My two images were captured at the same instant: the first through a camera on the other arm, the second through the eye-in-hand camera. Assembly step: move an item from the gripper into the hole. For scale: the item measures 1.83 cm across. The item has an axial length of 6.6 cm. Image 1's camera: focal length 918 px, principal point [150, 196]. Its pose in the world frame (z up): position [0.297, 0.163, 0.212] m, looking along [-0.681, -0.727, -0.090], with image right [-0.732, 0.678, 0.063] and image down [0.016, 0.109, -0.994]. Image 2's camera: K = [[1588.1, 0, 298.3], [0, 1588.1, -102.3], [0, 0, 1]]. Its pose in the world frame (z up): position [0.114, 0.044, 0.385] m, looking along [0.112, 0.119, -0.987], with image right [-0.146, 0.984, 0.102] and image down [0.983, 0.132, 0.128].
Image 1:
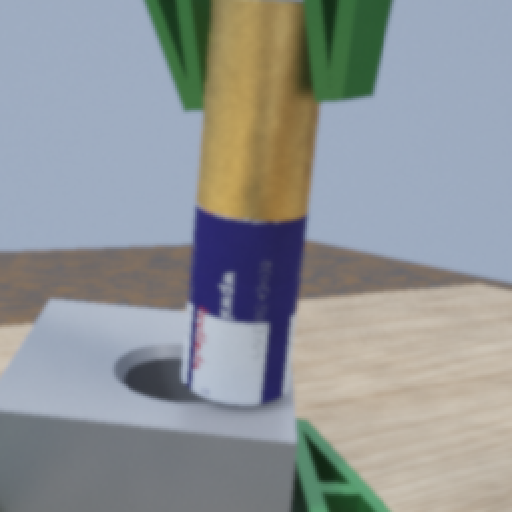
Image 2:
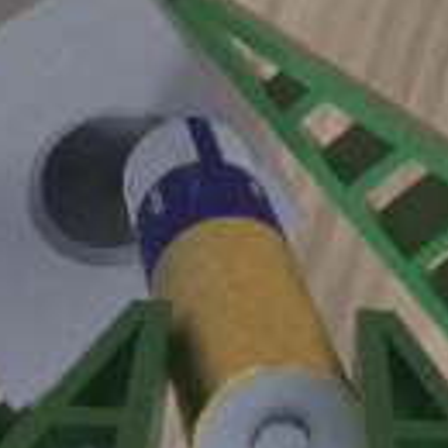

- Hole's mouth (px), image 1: [181, 371]
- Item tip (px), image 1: [234, 381]
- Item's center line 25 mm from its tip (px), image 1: [248, 243]
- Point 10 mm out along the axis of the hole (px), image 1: [185, 319]
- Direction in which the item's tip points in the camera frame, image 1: [-0.06, 0.96, 0.26]
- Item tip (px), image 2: [188, 176]
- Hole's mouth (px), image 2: [114, 188]
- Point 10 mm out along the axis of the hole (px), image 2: [120, 220]
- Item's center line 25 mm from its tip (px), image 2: [216, 259]
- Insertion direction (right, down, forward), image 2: [-0.19, -0.25, 0.95]
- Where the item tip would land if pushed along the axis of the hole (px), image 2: [187, 173]
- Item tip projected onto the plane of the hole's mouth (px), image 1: [234, 387]
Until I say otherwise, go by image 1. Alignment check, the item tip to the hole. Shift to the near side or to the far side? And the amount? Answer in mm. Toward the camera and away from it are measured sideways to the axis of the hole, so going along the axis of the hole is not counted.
4 mm to the far side
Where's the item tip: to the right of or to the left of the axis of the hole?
Right
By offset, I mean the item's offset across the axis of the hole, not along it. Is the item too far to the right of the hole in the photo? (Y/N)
Y
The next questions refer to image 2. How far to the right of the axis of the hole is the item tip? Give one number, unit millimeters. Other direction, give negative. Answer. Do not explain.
+10
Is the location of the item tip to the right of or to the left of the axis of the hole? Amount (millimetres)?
10 mm right
